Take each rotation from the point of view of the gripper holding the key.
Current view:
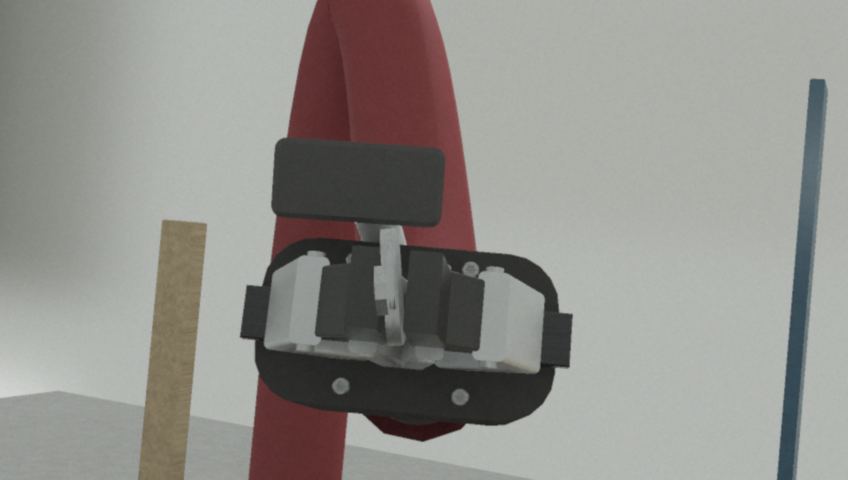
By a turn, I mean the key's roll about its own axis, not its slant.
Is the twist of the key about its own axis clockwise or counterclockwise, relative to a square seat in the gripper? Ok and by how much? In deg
9 degrees clockwise
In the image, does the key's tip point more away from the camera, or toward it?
Toward
